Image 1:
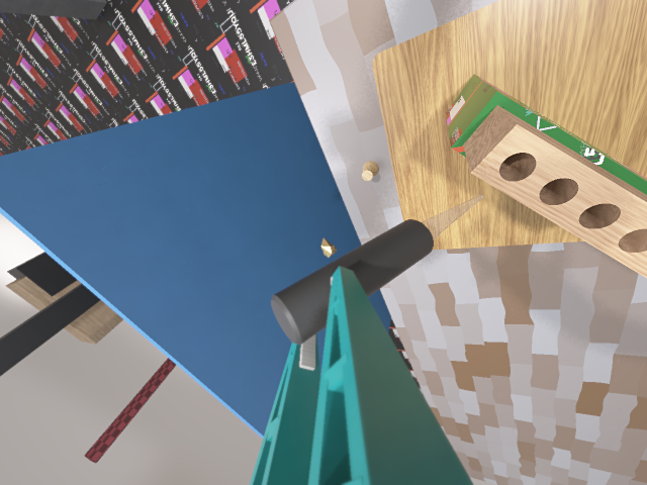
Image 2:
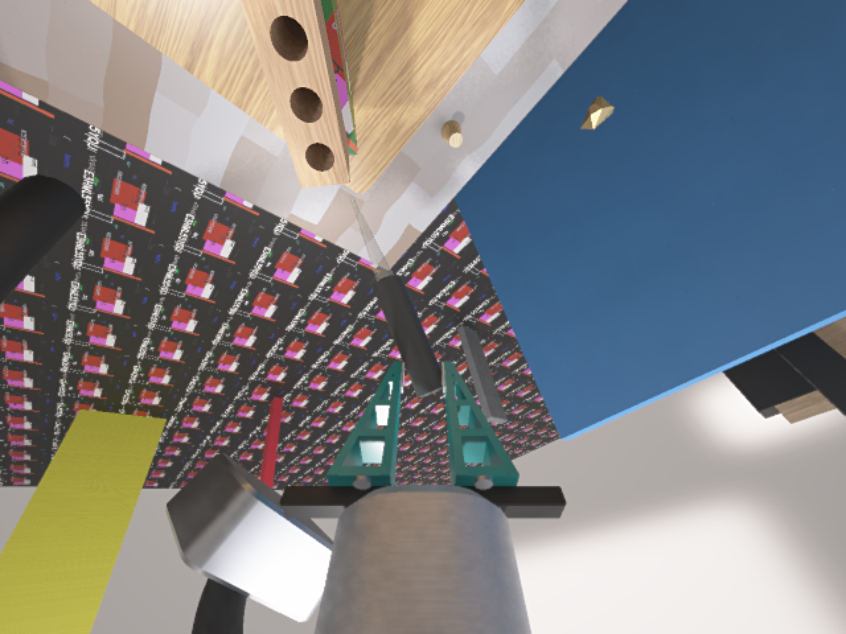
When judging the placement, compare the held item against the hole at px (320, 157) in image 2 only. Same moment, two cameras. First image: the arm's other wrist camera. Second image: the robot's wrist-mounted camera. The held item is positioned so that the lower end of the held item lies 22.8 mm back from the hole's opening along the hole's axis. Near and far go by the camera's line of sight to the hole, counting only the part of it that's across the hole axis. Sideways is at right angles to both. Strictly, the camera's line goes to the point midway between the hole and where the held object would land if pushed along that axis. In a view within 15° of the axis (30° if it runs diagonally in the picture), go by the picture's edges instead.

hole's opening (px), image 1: (517, 167)
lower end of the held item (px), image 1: (481, 196)
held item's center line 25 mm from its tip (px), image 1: (452, 214)
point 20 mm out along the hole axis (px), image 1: (527, 183)
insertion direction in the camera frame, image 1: [0.34, -0.59, 0.74]
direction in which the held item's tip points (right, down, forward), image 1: [0.79, -0.40, 0.46]
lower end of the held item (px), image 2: (351, 196)
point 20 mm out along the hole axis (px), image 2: (318, 174)
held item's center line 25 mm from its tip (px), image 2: (368, 238)
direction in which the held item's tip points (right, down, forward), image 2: [-0.39, -0.91, 0.15]
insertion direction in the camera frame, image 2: [-0.17, -0.75, 0.64]
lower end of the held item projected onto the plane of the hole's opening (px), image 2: (350, 176)
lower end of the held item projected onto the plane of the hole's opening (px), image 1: (475, 177)

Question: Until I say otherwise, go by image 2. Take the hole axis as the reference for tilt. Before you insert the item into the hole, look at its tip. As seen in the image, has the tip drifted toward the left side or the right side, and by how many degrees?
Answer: The left side, 20 degrees

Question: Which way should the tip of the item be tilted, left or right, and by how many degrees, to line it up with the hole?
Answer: Right, 20 degrees

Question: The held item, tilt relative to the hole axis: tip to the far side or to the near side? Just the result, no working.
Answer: near side

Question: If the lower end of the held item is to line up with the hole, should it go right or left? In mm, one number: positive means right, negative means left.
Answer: -16.3

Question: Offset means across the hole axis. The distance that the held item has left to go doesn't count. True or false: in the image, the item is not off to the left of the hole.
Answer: True

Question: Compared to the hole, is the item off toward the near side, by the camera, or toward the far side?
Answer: Toward the far side, 8.2 mm.

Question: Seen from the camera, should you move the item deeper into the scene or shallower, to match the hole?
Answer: Shallower
